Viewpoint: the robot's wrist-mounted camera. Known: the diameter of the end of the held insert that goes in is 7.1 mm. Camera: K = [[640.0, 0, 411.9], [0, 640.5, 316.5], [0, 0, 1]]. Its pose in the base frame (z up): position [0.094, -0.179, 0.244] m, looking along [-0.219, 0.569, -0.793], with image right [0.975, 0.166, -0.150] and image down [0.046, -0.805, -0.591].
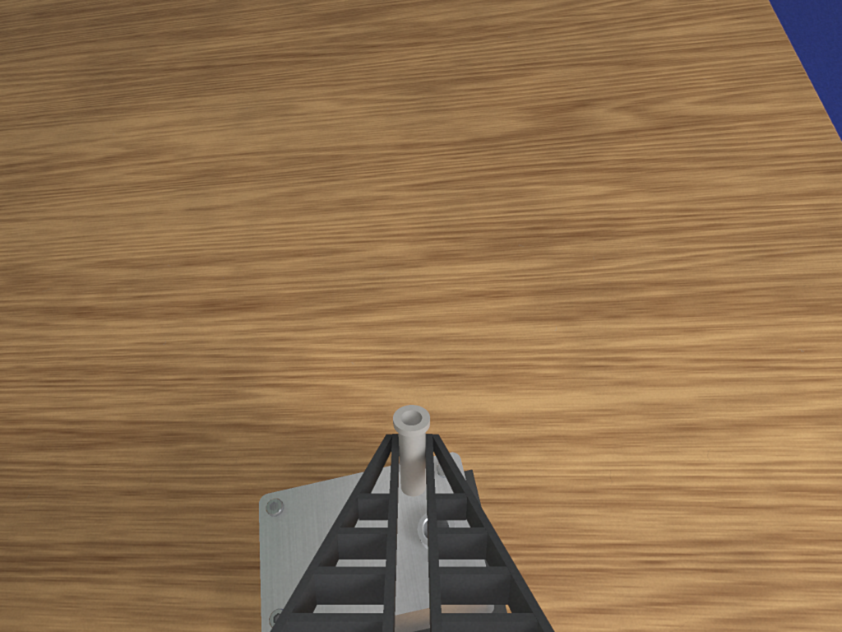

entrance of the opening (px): (436, 528)
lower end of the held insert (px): (413, 486)
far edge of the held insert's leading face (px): (409, 477)
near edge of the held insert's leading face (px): (417, 495)
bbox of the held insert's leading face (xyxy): [400, 476, 425, 496]
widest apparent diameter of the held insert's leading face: 25 px
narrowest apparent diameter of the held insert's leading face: 20 px
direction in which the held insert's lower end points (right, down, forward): [0.02, 0.81, 0.59]
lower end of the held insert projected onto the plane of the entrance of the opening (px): (421, 506)
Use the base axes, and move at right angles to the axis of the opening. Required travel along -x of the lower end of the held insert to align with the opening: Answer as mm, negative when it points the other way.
-6
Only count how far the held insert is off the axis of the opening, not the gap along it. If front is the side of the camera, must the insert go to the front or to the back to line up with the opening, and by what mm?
To the front, 8 mm.
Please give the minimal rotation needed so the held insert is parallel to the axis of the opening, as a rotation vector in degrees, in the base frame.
[18, -4, 0]
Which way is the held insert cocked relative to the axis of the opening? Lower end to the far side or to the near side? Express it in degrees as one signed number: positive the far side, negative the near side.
-14.2
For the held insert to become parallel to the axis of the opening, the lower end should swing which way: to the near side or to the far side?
far side
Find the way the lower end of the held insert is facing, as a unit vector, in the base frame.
[-0.07, -0.32, -0.95]
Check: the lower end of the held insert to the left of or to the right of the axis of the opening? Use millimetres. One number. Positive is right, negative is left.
-2
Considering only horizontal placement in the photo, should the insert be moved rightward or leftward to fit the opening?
It should be moved rightward.
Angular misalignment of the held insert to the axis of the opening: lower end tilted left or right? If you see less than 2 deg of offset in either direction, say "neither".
left
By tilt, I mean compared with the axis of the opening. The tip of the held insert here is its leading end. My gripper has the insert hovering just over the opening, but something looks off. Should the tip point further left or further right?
Further right.
